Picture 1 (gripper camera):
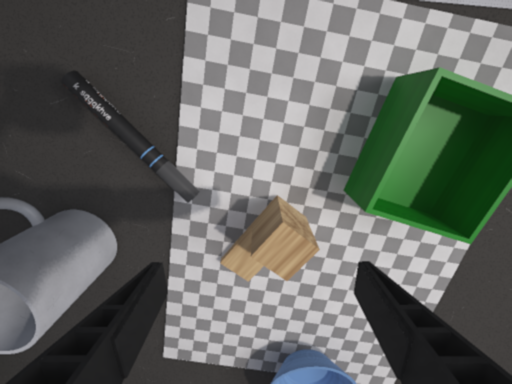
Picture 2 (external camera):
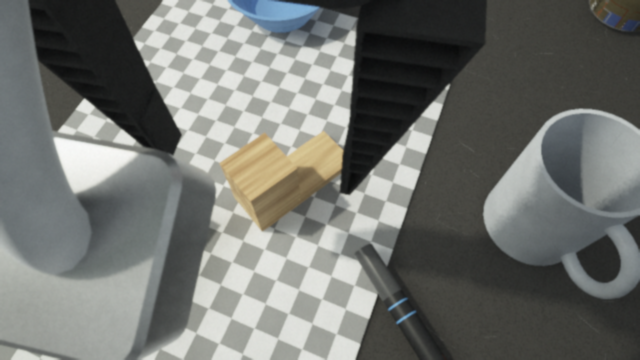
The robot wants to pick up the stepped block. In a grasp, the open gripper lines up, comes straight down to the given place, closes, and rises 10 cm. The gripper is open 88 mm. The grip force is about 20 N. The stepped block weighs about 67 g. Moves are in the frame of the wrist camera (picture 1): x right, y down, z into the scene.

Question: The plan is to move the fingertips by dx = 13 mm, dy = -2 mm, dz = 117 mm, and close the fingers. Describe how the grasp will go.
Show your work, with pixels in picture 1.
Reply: Open fingertips: (225, 232) and (318, 232)
Their height above the table: 22 mm
Way in: clear.
The fingers overlap it by 38 mm from their tips.
Width at the pads: 54 mm
Once gripped, the pads press on it head-on.
Weight: about 67 g
Center of mass: (275, 238), 6 mm horizontally from the middle of where it's gripped
The pads can hold that.
Answer: It's held firmly, and lifts cleanly.

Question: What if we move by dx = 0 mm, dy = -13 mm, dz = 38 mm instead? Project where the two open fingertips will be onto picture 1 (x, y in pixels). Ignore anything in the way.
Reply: (188, 235) and (330, 234)
